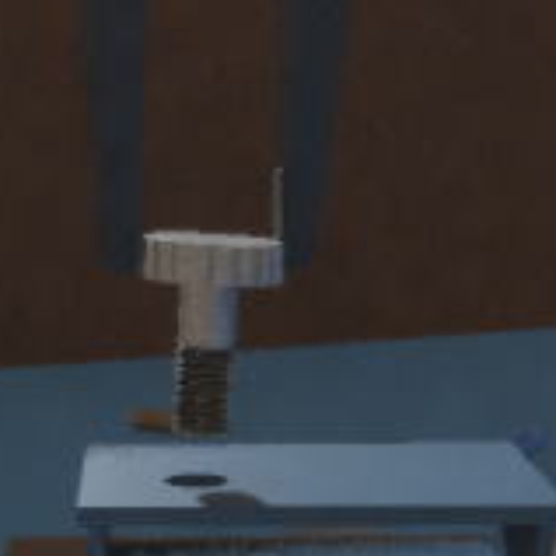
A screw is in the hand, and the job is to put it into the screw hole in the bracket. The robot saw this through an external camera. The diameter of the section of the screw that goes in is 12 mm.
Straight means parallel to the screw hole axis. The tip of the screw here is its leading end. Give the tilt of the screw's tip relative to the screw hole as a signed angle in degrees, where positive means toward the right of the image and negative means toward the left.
-4°
